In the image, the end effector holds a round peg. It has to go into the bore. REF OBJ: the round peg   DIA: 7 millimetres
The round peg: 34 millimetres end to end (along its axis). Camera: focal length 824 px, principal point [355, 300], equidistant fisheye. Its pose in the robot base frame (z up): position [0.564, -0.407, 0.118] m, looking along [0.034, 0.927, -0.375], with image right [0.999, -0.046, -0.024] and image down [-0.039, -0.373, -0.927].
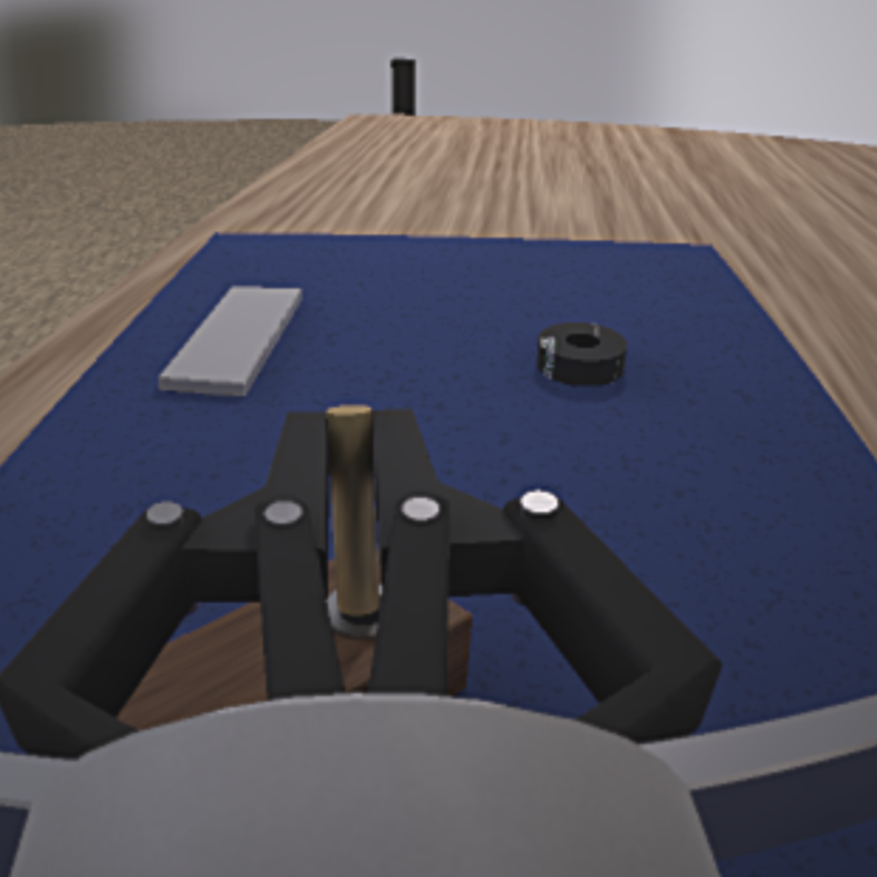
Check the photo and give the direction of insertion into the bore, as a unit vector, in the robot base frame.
[0.00, 0.00, -1.00]

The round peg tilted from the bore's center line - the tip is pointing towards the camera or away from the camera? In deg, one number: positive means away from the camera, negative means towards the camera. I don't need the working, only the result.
-19

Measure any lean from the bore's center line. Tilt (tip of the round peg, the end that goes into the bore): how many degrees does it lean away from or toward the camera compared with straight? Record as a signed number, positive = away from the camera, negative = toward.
-19°

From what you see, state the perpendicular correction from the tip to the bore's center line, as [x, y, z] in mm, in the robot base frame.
[1.0, 0.9, 0.0]

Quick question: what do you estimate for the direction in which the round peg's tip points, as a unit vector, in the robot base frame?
[0.01, -0.32, -0.95]

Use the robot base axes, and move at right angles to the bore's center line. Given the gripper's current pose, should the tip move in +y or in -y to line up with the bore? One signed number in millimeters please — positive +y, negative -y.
1

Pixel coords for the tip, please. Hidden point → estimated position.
[358, 606]

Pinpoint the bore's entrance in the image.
[364, 607]

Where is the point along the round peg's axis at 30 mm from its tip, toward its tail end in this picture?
[350, 432]

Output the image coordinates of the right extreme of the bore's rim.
[388, 607]

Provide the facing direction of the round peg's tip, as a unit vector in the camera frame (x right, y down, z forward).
[0.04, 1.00, 0.05]

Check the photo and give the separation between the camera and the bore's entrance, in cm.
14.1 cm

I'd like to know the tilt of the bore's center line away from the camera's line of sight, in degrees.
47°

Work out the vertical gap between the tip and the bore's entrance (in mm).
1 mm

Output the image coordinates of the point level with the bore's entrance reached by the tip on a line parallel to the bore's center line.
[358, 611]

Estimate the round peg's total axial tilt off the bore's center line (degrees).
19°
